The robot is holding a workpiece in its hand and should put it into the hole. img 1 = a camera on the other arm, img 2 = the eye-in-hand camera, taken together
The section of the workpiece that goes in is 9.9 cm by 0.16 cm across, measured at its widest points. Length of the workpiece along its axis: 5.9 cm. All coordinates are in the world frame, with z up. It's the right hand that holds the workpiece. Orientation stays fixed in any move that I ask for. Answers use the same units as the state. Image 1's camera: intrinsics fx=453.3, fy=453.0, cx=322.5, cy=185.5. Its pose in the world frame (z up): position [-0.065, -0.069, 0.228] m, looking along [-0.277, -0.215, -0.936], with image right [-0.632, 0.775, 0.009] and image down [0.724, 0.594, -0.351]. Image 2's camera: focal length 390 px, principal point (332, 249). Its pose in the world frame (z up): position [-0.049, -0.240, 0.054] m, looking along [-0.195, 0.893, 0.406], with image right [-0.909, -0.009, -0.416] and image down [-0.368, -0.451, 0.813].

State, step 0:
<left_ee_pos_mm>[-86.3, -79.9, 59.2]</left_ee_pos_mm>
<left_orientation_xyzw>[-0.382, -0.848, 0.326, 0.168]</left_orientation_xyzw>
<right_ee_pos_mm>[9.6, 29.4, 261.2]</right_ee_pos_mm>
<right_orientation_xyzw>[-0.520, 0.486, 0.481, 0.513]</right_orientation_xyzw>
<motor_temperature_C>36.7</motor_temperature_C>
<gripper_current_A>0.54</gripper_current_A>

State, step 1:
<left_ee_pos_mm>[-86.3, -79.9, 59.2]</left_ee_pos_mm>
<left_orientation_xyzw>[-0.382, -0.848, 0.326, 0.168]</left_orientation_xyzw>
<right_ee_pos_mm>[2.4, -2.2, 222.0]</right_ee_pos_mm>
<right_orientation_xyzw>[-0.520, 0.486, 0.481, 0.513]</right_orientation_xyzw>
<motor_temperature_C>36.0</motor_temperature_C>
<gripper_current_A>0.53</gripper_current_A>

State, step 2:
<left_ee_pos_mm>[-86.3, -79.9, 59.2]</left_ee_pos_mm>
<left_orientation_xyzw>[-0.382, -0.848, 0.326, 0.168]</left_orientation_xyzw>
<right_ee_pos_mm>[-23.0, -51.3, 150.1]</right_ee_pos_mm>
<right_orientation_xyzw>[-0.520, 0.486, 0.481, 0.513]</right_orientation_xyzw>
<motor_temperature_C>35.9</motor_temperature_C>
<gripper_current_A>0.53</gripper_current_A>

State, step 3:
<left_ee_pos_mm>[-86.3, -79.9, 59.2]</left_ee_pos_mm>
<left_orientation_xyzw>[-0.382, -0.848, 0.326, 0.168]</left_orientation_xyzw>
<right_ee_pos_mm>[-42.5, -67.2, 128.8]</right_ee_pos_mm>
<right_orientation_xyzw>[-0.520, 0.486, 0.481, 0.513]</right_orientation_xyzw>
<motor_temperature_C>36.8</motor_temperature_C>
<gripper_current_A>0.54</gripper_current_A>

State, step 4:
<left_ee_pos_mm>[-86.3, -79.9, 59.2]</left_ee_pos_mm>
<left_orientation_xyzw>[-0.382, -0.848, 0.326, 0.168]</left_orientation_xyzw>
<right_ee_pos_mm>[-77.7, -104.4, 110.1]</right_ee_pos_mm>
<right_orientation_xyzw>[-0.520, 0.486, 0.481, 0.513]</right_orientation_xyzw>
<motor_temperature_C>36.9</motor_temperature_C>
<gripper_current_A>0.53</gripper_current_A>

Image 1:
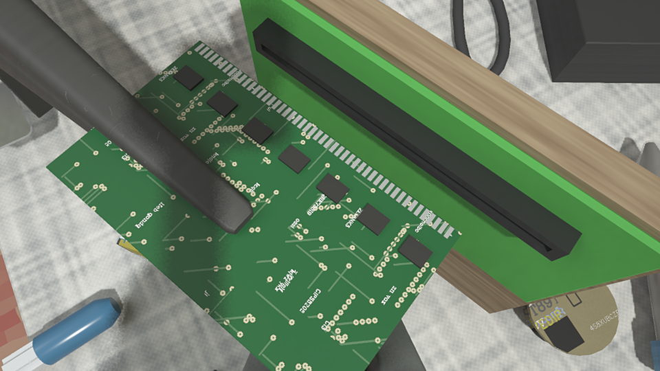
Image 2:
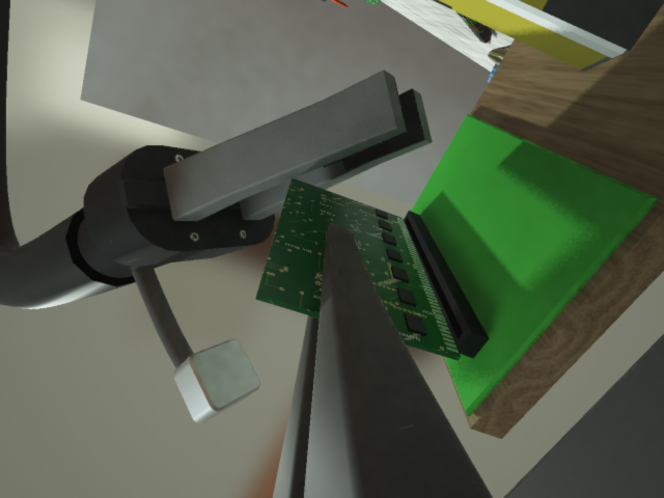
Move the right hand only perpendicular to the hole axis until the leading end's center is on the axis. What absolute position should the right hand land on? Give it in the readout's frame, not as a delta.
[-77.7, -85.3, 114.3]
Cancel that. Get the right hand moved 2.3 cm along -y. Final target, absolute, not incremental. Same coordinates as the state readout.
[-77.7, -127.4, 110.1]
